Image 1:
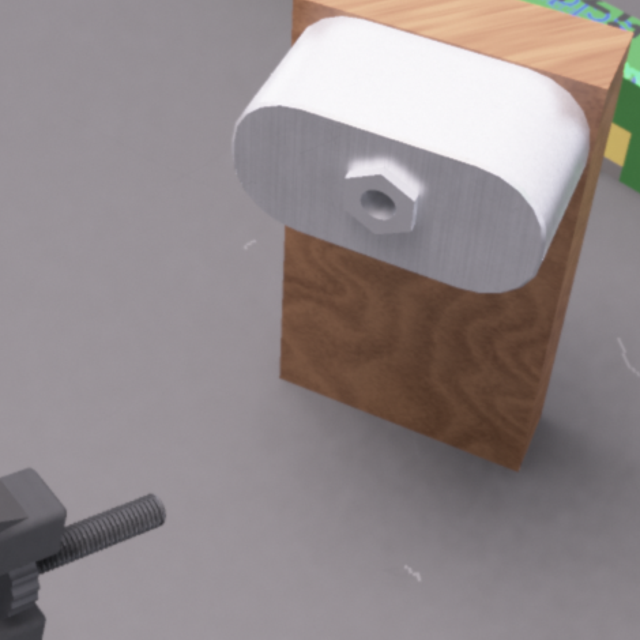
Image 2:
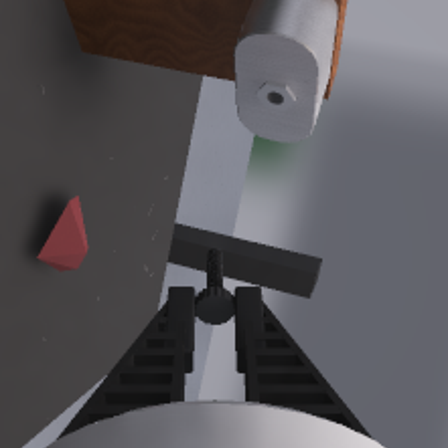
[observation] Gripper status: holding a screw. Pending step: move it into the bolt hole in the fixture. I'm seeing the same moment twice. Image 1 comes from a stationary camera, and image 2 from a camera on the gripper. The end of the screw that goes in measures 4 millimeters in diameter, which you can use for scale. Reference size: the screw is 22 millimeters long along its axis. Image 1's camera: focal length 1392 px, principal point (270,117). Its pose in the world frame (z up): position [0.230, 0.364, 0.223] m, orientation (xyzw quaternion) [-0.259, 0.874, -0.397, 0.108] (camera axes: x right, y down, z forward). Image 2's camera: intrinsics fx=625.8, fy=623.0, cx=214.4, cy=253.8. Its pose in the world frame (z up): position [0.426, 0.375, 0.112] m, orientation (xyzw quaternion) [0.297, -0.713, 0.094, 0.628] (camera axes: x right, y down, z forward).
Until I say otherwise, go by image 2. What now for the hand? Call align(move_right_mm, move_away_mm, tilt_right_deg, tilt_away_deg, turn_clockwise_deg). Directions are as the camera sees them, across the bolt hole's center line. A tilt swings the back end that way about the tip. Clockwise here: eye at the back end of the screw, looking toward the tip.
align(1.8, 4.2, -12, 31, 0)
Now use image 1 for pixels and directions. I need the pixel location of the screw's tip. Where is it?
(156,509)
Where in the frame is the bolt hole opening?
(378,204)
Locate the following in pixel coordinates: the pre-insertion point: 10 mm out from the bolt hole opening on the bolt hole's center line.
(350,250)
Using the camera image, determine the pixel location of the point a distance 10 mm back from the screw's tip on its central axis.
(84,538)
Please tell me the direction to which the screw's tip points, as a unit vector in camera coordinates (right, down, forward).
[0.76, -0.14, 0.63]
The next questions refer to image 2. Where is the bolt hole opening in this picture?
(275,98)
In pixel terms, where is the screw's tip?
(214,253)
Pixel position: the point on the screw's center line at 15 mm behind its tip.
(214,291)
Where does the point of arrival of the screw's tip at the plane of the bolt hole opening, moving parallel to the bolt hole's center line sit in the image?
(272,87)
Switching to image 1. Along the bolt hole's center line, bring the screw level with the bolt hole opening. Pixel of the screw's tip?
(349,199)
